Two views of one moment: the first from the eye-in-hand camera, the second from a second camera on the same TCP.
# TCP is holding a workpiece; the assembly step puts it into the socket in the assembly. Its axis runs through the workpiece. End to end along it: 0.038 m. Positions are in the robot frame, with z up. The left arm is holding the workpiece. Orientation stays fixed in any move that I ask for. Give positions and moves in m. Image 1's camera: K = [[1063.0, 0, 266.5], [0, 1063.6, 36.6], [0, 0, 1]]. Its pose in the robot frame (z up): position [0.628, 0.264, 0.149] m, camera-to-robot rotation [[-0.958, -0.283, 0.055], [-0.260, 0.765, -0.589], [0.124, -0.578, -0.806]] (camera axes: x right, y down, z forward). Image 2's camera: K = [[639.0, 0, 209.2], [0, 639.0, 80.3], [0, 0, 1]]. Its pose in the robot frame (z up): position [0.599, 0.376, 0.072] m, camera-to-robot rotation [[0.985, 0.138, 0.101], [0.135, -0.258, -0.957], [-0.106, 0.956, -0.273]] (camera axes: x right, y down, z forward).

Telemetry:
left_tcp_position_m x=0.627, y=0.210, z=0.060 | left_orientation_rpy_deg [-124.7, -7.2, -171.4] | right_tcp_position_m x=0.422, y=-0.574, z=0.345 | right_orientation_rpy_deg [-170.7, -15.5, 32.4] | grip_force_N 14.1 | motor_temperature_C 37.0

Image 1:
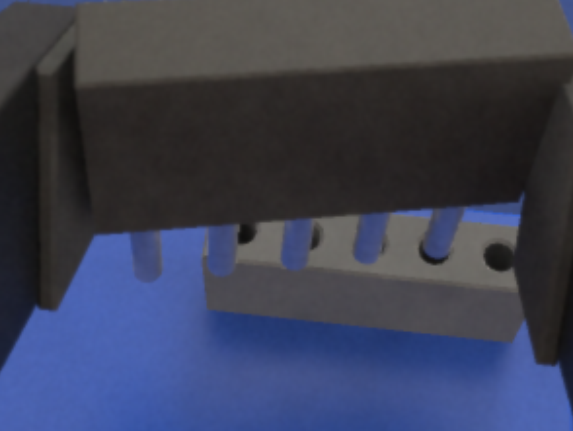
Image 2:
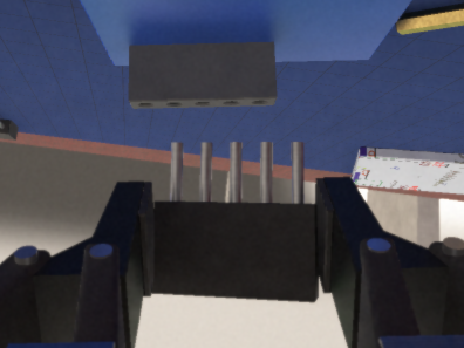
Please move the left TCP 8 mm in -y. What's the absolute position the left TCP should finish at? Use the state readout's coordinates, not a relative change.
x=0.627, y=0.202, z=0.060

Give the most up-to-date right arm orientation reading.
[-170.7, -15.5, 32.4]
